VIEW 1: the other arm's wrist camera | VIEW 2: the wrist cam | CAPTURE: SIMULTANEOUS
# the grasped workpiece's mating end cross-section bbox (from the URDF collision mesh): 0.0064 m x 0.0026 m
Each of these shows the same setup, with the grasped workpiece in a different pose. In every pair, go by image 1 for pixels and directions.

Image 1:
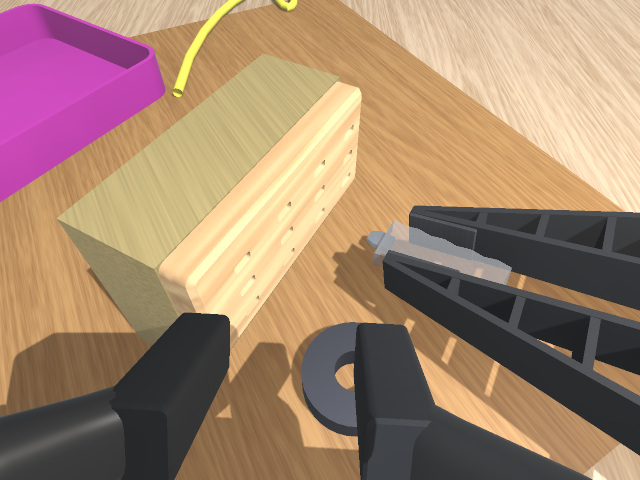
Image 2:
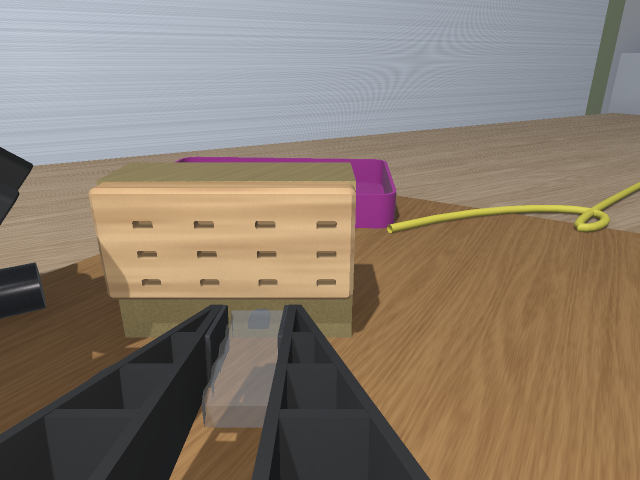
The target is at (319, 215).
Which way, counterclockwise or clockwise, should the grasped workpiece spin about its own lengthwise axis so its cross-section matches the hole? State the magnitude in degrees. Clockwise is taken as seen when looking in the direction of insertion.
0.0 deg
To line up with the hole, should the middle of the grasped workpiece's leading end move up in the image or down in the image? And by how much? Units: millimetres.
0 mm
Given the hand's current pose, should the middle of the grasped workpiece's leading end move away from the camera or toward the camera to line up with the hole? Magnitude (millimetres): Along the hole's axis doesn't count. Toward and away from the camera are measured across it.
0 mm
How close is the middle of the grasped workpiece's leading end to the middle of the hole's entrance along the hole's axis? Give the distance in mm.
20 mm

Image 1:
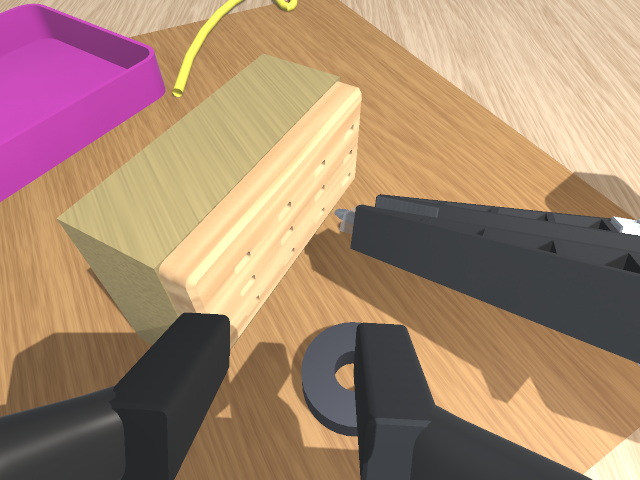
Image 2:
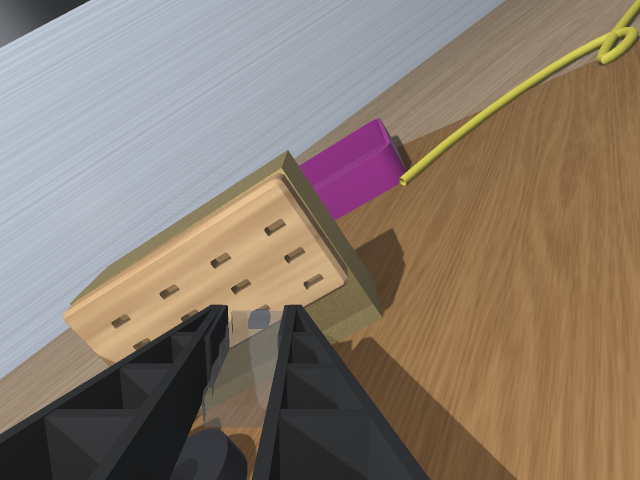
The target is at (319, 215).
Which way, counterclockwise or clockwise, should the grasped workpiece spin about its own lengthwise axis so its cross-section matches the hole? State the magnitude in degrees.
Counterclockwise, 33.2 deg
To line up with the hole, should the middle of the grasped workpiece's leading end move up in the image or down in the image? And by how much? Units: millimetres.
Down, 4 mm
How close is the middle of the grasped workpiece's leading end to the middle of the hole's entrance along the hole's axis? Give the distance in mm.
5 mm

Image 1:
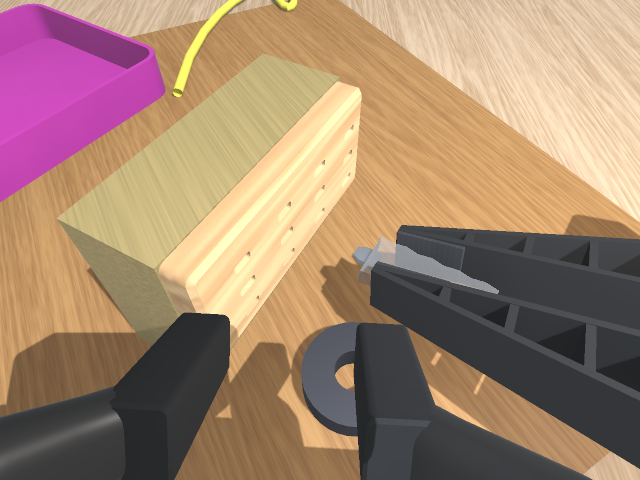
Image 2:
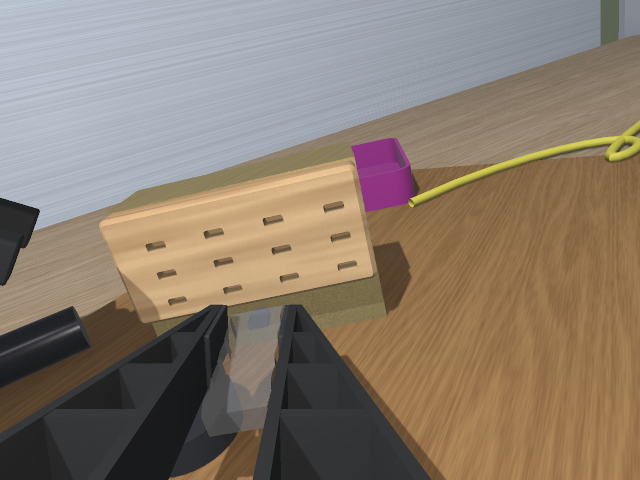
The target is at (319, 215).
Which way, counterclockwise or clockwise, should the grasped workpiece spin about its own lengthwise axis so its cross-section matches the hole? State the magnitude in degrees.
Counterclockwise, 1.0 deg
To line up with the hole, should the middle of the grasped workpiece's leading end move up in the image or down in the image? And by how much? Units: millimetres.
Up, 7 mm
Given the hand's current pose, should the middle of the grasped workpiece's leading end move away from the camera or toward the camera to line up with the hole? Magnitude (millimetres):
Away, 5 mm
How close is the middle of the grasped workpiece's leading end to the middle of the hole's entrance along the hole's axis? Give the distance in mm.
18 mm

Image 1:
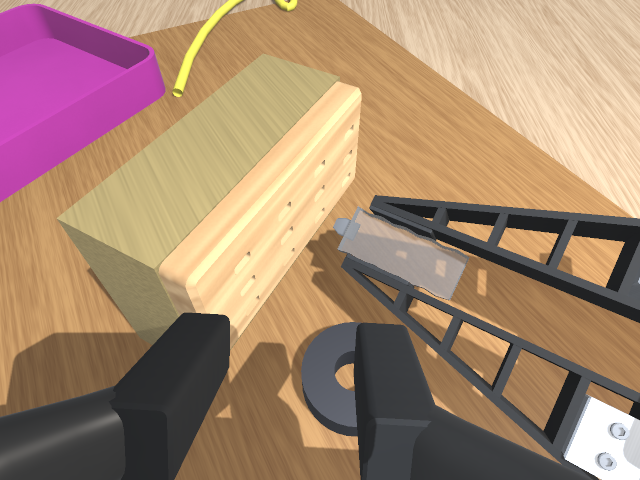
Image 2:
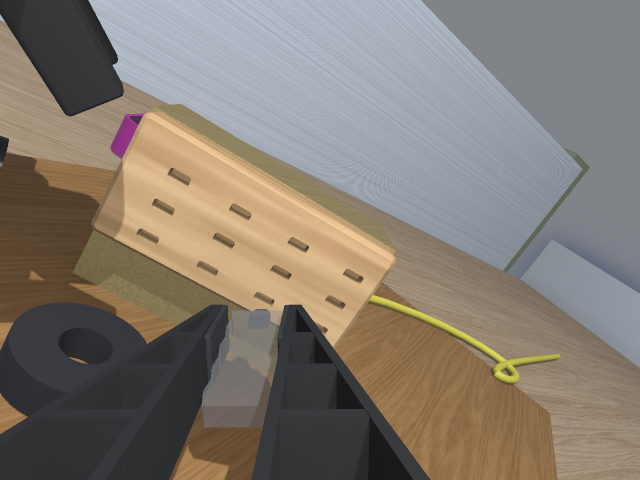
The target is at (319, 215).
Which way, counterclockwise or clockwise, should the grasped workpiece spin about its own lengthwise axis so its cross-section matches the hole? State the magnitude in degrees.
Clockwise, 31.8 deg
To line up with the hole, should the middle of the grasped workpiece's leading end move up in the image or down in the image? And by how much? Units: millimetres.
0 mm
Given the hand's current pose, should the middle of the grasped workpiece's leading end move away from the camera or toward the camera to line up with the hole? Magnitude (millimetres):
Toward, 1 mm
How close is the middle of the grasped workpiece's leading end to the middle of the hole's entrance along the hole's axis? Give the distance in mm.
6 mm
